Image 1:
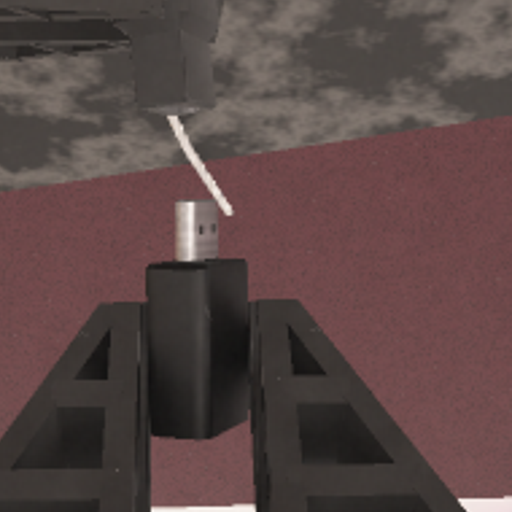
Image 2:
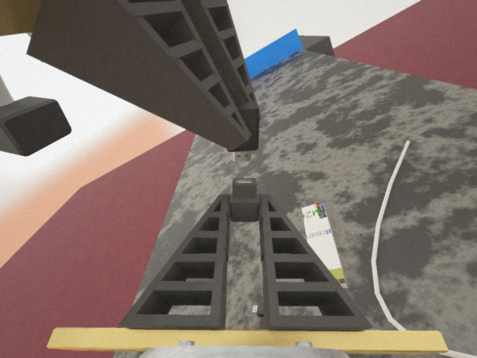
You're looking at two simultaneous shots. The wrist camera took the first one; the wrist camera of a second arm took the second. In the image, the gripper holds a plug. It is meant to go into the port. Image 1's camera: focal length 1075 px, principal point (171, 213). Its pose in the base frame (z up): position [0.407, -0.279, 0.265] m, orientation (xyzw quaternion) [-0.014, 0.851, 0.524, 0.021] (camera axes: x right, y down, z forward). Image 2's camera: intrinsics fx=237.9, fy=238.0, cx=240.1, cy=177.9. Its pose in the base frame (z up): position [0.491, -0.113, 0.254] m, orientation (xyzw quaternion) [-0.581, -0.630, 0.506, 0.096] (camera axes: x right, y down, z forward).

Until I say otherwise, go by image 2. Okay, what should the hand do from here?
Tilt the plug's back end 6° to the far side, pivoting on its tip. Twist it 6° clockwise, as seen from its back end. Move the plug 1 mm right and 1 mm to the near side. Then guide it straight in.
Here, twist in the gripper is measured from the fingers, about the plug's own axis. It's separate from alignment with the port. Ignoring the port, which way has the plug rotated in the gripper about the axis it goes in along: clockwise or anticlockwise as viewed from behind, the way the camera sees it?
anticlockwise
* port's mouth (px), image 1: (178, 109)
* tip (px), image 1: (196, 199)
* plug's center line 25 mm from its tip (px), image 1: (201, 418)
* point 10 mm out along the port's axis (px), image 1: (188, 195)
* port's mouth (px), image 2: (244, 181)
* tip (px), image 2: (242, 160)
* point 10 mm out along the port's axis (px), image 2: (244, 162)
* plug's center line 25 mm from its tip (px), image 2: (241, 108)
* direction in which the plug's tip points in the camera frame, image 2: [0.02, 0.79, 0.61]
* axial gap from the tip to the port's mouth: 11 mm
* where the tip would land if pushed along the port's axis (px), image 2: (242, 179)
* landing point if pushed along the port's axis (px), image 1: (185, 107)
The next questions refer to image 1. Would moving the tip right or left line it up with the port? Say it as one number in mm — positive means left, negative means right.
1
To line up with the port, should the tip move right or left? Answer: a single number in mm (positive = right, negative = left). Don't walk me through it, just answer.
-1
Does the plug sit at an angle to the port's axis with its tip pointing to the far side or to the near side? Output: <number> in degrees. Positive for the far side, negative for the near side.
-1
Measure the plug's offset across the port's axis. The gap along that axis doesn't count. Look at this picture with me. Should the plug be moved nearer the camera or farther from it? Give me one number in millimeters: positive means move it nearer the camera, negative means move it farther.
-1 mm
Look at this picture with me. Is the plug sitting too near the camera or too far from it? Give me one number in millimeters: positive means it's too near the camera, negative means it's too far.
+1 mm
